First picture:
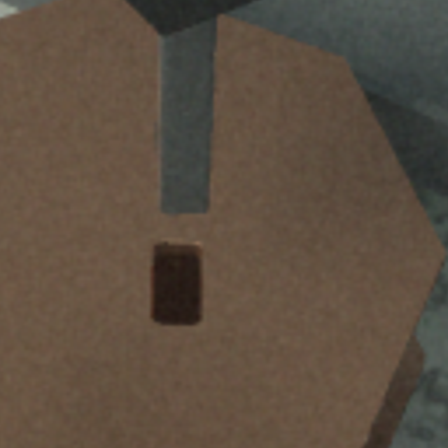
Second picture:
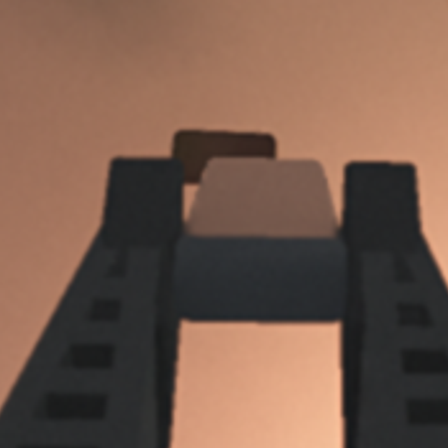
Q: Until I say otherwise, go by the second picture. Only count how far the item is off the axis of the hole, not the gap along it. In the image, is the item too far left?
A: No
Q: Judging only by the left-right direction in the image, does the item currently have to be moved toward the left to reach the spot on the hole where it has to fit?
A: Yes
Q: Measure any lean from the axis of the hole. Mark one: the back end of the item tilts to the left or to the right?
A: left
